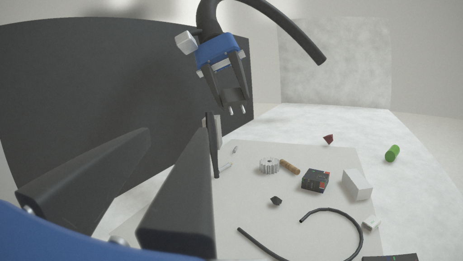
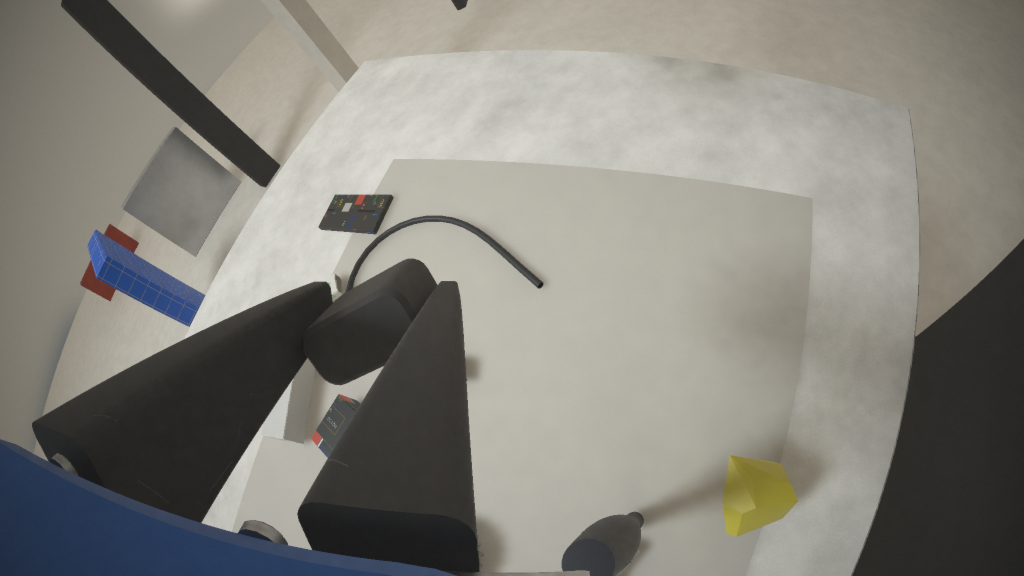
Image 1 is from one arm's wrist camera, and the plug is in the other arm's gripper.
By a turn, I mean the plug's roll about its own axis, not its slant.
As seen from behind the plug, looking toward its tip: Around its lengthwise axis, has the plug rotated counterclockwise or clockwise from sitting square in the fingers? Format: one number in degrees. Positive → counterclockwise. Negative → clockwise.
27.3
